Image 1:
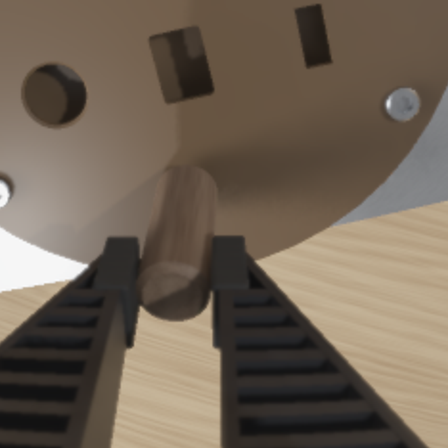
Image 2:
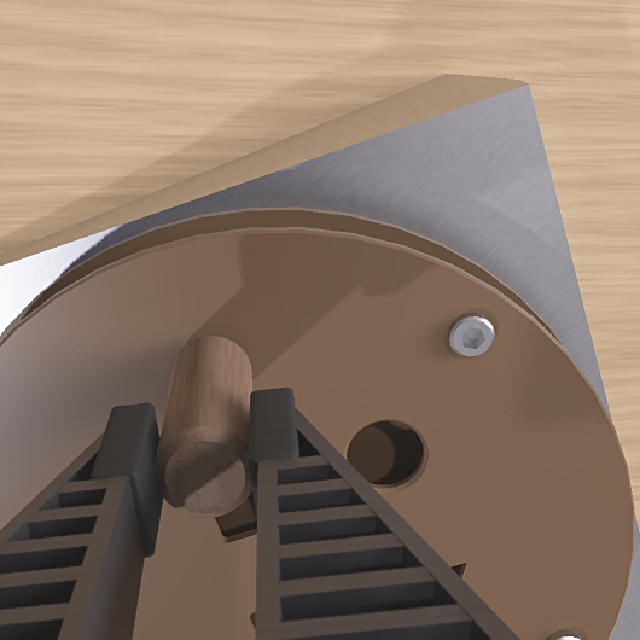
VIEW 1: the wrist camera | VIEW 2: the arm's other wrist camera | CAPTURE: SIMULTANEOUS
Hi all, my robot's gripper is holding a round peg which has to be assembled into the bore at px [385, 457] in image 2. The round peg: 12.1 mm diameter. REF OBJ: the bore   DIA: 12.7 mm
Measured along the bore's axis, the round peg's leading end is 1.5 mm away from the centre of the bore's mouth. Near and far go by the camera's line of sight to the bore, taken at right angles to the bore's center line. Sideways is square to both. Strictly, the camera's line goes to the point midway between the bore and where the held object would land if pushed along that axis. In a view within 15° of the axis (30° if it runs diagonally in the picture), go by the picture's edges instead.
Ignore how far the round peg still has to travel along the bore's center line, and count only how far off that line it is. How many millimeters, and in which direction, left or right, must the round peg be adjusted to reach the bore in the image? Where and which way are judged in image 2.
26.2 mm, right

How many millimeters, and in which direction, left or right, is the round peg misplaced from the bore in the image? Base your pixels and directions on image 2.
26.2 mm, left

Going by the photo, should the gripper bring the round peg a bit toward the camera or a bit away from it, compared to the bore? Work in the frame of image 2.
A bit away from the camera, 18.8 mm.

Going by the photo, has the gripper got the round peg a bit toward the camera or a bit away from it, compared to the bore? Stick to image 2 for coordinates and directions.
A bit toward the camera, 18.8 mm.

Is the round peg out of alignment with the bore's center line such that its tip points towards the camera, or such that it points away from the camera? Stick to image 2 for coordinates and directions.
away

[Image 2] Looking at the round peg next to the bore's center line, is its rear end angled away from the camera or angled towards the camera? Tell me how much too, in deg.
towards, 4 degrees

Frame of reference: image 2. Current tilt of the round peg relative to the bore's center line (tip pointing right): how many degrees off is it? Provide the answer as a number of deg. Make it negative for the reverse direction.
-2

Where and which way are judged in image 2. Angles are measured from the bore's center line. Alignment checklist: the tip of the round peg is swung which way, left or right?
left
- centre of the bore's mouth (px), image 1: (54, 95)
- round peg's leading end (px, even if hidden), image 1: (187, 189)
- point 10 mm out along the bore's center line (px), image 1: (43, 111)
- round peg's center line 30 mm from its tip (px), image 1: (175, 276)
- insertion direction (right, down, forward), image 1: [0.00, -0.37, 0.93]
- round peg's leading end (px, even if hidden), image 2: (212, 370)
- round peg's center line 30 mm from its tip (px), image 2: (206, 456)
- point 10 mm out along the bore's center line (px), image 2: (394, 490)
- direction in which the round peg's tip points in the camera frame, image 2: [-0.03, -0.27, 0.96]
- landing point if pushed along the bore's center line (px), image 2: (213, 366)
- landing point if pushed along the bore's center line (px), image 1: (187, 185)

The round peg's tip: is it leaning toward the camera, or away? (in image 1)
toward

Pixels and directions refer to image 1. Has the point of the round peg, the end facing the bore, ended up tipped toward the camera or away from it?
Toward the camera

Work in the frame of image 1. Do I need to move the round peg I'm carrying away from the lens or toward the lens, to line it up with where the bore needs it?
I need to move it toward the lens.
